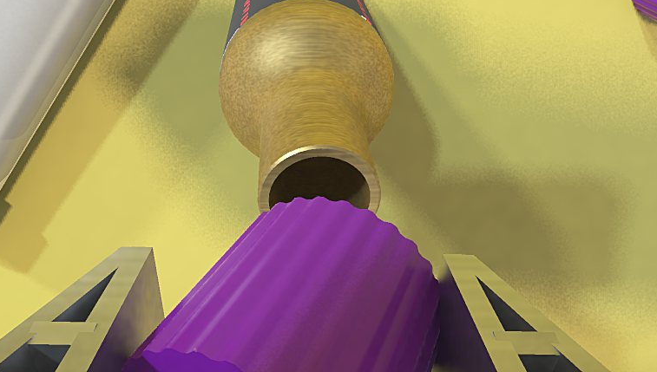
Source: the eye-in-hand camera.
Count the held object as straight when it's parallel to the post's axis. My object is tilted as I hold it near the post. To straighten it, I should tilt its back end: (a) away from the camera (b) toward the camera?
a
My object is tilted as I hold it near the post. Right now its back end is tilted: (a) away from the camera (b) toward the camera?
b
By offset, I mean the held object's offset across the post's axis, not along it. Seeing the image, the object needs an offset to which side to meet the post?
The left
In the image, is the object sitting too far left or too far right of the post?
Right
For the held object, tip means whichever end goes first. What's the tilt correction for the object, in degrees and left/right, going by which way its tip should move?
27° left
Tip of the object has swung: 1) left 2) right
2
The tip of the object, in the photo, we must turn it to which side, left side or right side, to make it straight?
left
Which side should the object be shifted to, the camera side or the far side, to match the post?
The far side, 1 mm.
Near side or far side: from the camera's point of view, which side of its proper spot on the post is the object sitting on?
Near side
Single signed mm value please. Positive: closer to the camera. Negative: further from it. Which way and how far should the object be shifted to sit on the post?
-1
